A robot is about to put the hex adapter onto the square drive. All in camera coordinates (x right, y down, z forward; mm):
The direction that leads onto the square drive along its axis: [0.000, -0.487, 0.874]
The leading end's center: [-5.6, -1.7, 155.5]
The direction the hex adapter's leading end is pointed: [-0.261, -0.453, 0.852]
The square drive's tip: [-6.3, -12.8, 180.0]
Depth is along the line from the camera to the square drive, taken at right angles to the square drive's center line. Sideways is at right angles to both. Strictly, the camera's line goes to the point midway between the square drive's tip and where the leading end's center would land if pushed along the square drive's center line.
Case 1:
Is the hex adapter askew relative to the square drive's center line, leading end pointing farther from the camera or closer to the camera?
Farther
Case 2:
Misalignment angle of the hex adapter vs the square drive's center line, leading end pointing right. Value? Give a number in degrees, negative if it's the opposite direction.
-15
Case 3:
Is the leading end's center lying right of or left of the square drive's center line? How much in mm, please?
Right, 0.5 mm
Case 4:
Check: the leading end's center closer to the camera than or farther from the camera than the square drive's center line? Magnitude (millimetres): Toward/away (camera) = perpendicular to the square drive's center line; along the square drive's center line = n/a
Closer, 2.3 mm
